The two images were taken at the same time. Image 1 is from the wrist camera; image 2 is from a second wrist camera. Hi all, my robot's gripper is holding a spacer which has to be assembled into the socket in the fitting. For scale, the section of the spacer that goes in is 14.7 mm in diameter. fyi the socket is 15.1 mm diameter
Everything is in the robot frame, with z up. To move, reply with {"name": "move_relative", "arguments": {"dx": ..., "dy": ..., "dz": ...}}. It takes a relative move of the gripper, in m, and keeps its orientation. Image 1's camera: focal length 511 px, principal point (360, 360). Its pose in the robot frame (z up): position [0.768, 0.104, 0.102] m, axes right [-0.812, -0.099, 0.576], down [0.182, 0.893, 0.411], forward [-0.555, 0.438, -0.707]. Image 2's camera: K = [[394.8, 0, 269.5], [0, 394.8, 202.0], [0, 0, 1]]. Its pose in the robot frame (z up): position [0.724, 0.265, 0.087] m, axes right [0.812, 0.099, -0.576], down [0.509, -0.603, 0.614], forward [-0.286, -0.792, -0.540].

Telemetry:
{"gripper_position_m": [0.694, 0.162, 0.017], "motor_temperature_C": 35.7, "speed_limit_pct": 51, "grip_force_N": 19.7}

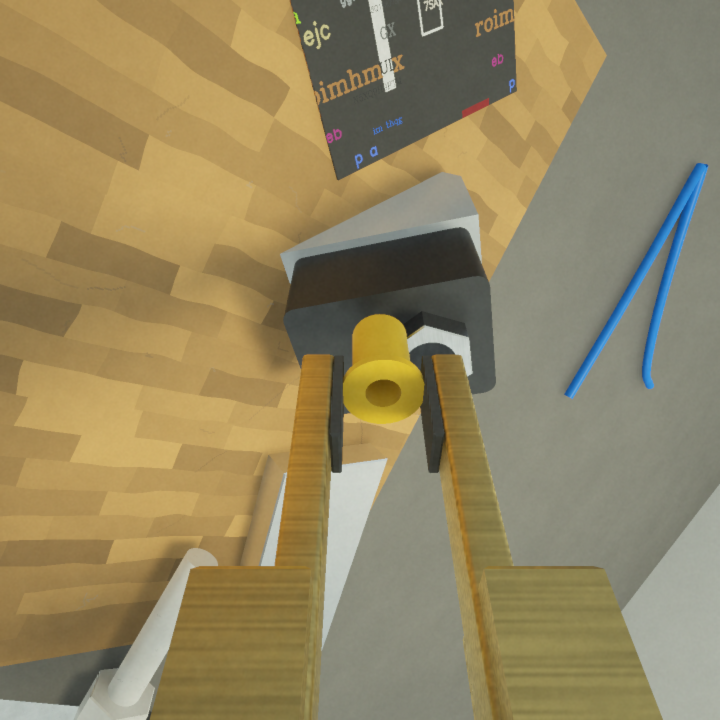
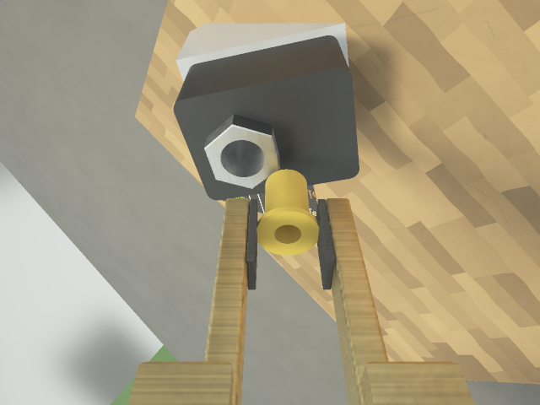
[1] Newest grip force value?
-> 19.7 N

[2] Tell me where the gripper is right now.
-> [0.694, 0.162, 0.017]

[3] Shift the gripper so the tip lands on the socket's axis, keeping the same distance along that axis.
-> {"name": "move_relative", "arguments": {"dx": -0.014, "dy": 0.009, "dz": 0.007}}

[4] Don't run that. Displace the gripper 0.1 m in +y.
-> {"name": "move_relative", "arguments": {"dx": 0.000, "dy": 0.100, "dz": 0.000}}
